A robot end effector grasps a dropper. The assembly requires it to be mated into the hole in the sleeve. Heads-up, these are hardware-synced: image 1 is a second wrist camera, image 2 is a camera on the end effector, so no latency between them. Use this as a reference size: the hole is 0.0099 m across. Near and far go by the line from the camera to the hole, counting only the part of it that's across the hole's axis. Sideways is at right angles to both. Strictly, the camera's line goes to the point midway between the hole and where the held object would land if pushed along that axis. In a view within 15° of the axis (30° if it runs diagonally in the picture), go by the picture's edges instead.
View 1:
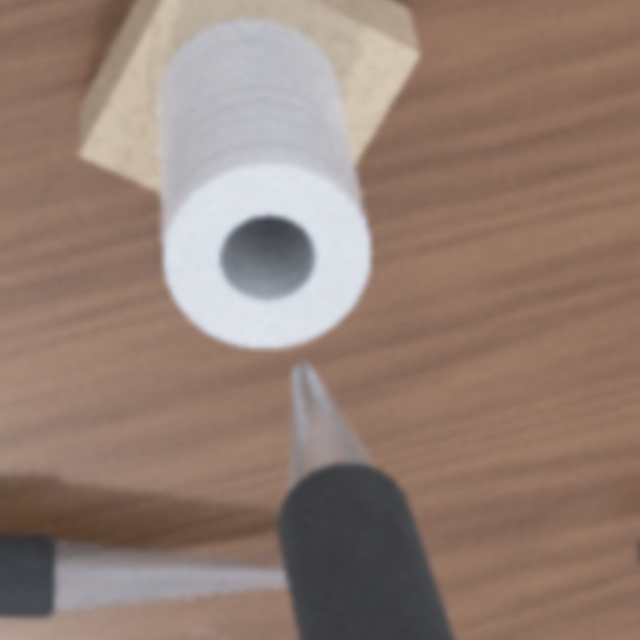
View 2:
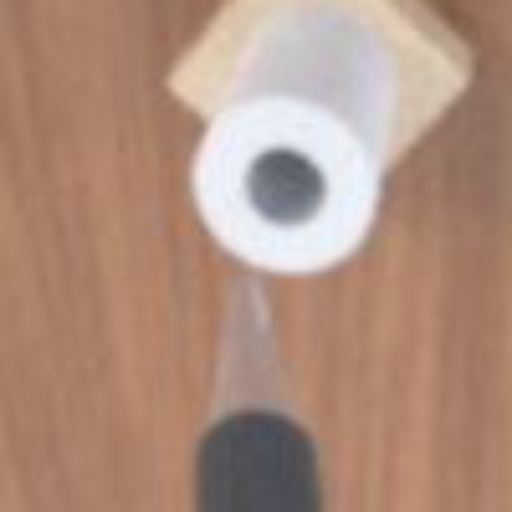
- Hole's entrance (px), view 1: (267, 258)
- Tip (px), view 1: (303, 372)
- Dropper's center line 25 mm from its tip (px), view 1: (330, 473)
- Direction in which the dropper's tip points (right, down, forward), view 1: [-0.14, -0.39, 0.91]
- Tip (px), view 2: (245, 275)
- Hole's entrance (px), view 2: (285, 188)
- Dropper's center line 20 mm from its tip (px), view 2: (251, 370)
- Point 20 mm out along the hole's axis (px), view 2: (263, 256)
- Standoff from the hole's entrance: 20.9 mm
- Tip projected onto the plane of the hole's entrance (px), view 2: (269, 202)
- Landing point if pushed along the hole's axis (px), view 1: (289, 270)

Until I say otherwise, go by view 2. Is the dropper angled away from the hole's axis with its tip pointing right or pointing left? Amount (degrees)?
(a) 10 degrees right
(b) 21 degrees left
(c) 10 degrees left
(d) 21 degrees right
c

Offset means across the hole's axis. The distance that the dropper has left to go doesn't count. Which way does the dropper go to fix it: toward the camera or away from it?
Toward the camera, 2.3 mm.

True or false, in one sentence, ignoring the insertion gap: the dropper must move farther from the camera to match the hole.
False, it must not move farther from the camera.
